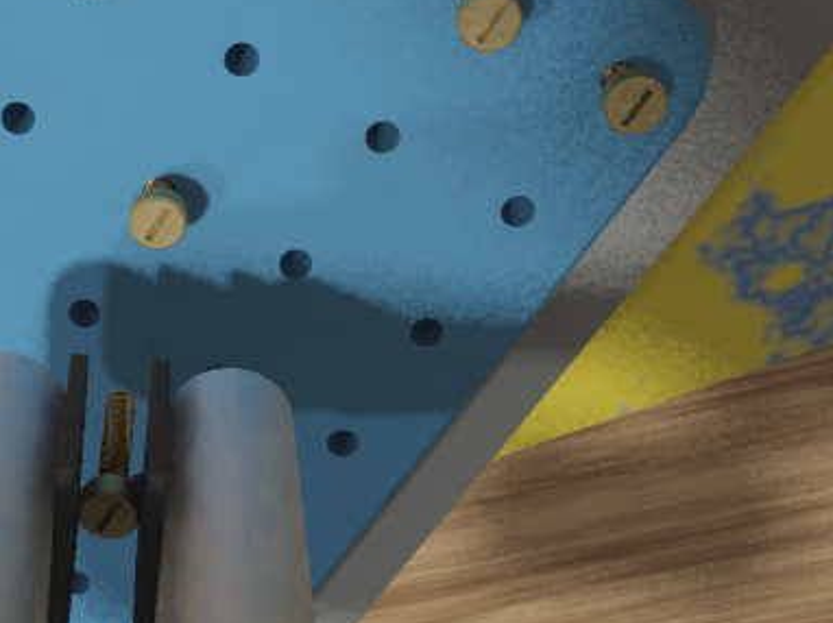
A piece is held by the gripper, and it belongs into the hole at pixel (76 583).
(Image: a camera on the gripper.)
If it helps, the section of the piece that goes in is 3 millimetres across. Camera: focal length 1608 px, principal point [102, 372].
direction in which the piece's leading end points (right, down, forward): [0.07, -0.54, 0.84]
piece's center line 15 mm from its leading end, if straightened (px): [113, 486]
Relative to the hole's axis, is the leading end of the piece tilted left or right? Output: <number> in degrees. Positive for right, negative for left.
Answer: 1
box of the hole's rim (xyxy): [61, 571, 90, 594]
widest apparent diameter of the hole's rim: 29 px
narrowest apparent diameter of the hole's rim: 23 px
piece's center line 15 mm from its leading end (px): [111, 490]
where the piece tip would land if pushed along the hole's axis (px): [126, 342]
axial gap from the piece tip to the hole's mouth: 12.0 mm
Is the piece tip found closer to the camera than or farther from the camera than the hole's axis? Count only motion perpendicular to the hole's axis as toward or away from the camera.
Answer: closer
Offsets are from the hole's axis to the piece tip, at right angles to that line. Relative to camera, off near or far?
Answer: Near
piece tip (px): [121, 401]
